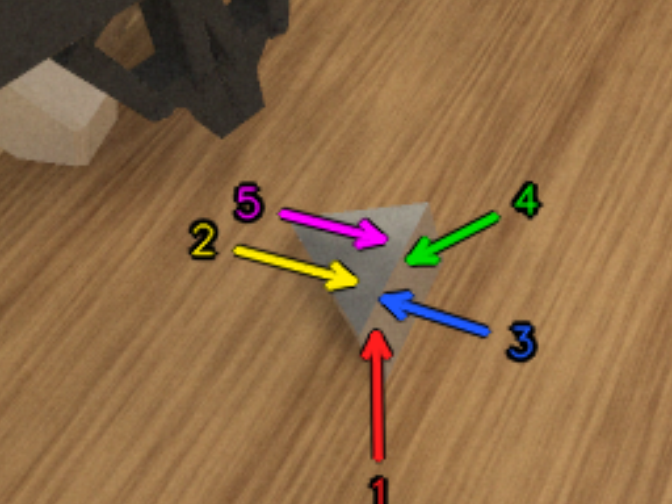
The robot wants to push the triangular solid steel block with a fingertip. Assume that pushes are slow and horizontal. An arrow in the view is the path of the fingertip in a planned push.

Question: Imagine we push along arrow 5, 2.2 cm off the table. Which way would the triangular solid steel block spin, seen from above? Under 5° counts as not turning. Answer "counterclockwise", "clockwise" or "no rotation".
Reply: clockwise

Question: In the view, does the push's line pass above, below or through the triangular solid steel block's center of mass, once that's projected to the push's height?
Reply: Above it

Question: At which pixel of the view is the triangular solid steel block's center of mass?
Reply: [371, 278]

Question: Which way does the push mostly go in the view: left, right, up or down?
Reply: right

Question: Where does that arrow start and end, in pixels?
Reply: From [283, 213] to [381, 239]
